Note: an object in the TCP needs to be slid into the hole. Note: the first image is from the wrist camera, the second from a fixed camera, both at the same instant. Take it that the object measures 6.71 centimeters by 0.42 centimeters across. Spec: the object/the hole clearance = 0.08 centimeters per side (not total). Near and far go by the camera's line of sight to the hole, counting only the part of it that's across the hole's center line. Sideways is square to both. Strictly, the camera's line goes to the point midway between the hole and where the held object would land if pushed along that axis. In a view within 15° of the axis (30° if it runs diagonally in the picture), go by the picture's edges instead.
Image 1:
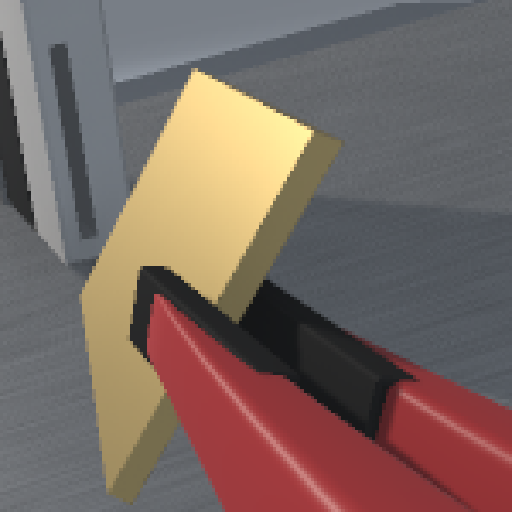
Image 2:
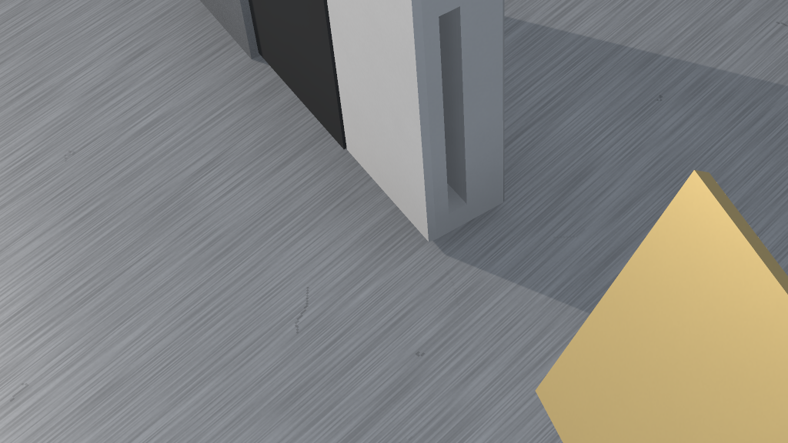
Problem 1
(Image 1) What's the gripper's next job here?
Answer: Swing the object's rear end 14 degrees right, pivoting on its leading end. Turn it 33 degrees counterclockwise, as seen from its rear end. Then slide it straight in.
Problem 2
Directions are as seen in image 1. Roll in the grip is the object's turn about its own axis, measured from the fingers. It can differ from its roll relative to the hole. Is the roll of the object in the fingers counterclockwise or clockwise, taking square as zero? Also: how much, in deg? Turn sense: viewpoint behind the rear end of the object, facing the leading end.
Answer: 17 degrees clockwise
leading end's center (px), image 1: (142, 190)
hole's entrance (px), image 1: (73, 144)
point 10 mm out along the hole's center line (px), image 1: (82, 150)
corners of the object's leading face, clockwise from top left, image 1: (194, 68), (210, 74), (95, 301), (80, 295)
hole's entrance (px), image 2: (454, 118)
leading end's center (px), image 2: (616, 287)
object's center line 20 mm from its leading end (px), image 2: (659, 354)
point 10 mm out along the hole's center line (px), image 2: (477, 142)
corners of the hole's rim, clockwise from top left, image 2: (438, 16), (460, 6), (466, 204), (448, 214)
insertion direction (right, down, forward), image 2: [-0.54, -0.62, 0.56]
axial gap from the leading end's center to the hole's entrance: 63.1 mm
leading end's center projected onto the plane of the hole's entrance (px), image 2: (452, 119)
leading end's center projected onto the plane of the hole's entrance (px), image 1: (72, 145)
